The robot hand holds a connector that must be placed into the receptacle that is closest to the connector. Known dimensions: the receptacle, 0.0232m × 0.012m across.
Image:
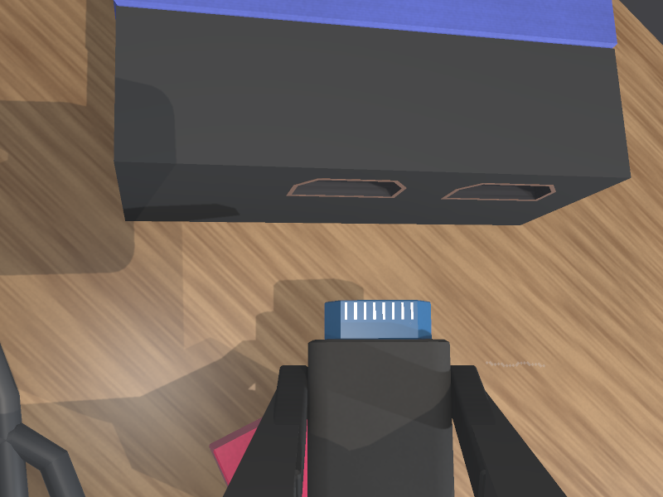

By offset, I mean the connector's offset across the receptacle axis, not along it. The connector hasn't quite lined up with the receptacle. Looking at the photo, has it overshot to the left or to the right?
It has overshot to the right.
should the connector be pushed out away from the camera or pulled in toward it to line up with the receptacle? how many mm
pulled in toward the camera, 4 mm
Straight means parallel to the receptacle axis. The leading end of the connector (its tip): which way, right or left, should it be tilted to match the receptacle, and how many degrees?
Left, 2°
